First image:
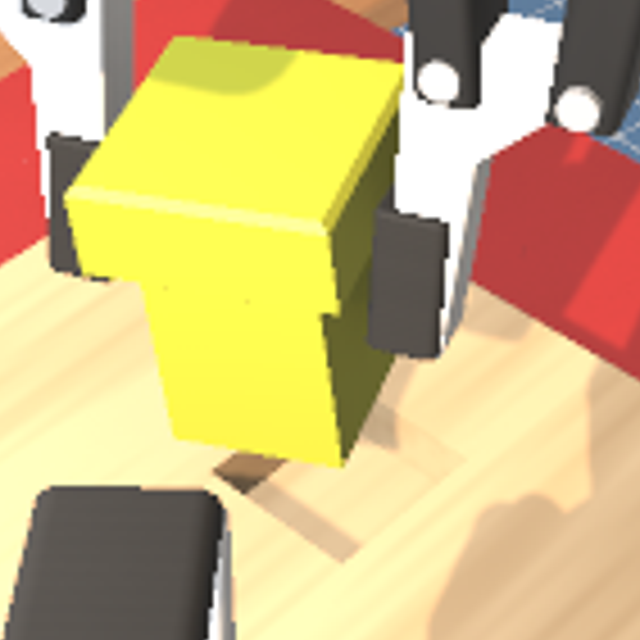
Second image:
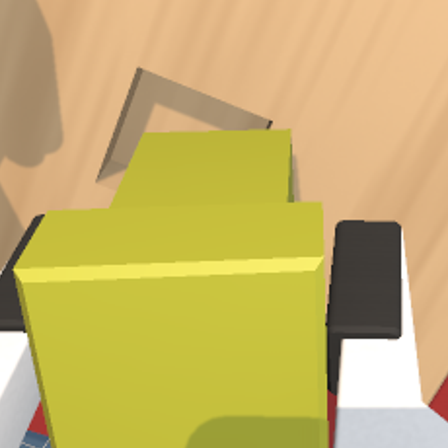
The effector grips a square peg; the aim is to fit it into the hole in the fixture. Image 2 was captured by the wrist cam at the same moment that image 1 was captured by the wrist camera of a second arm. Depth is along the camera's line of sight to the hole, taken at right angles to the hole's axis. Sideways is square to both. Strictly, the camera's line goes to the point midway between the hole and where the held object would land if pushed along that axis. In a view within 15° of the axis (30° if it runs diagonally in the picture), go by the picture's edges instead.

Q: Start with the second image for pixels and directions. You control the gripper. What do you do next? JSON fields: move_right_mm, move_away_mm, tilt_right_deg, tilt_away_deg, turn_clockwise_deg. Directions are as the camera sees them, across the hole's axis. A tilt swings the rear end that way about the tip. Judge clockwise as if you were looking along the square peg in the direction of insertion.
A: {"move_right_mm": -8.2, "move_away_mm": -0.4, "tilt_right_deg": -3, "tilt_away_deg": 1, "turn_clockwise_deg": 24}
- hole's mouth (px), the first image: (339,465)
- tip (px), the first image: (289,391)
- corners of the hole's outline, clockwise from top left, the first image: (210,471), (337,374), (468,458), (341,564)
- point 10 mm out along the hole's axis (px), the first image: (335,408)
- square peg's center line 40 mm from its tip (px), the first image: (247,135)
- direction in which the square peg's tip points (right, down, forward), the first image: [0.08, 0.78, 0.62]
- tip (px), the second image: (222,194)
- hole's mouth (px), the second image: (182,152)
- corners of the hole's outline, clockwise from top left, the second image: (137,66), (273,121), (224,230), (94,183)
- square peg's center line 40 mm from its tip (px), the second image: (186,376)
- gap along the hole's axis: 0.0073 m
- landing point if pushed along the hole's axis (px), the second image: (230,172)
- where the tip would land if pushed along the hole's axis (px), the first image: (293,432)

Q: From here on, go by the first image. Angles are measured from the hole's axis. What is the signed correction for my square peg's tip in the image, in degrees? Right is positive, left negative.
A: -3°

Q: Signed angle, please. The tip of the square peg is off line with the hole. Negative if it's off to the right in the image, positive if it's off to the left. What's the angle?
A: -3°

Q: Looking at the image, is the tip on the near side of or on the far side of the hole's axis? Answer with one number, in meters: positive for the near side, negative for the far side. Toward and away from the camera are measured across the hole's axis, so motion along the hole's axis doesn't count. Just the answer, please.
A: -0.0062

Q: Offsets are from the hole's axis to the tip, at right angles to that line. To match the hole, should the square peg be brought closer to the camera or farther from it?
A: Closer
